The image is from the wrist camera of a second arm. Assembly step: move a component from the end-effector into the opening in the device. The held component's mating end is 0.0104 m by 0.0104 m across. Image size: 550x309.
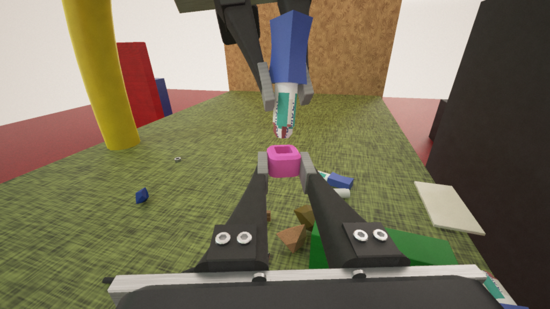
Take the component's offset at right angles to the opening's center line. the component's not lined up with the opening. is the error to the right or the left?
to the left
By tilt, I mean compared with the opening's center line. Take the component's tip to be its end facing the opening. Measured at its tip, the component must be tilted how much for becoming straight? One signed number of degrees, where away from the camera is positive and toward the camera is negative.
+12°
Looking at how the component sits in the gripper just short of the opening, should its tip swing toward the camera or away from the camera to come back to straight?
Its tip should swing 12° away from the camera.
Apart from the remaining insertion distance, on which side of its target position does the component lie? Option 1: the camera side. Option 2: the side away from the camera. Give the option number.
2
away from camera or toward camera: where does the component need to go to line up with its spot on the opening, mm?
toward camera, 5 mm
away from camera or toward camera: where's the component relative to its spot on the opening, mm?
away from camera, 5 mm
